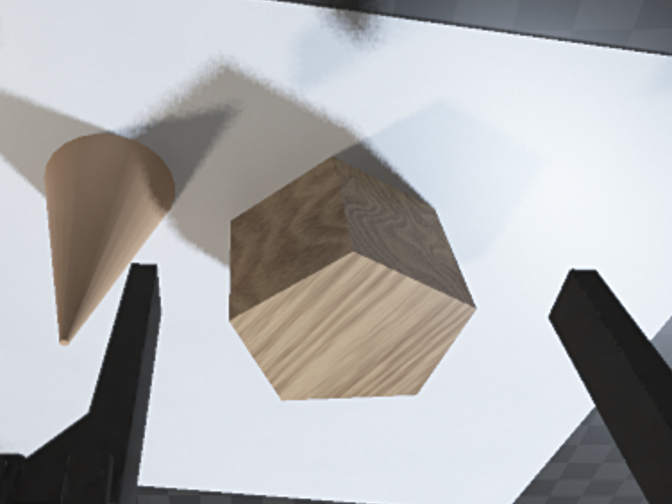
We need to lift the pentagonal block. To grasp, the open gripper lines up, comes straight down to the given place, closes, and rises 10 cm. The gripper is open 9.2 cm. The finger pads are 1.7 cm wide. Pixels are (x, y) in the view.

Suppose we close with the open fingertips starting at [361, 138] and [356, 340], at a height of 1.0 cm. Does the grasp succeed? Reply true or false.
true
